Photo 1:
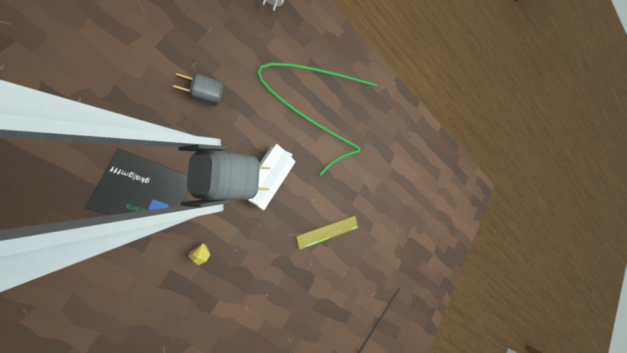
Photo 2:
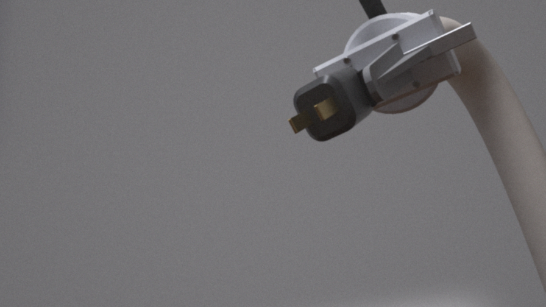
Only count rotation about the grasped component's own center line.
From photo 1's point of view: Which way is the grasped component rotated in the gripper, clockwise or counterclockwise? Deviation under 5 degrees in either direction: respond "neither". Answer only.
neither

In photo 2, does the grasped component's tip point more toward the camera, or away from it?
toward
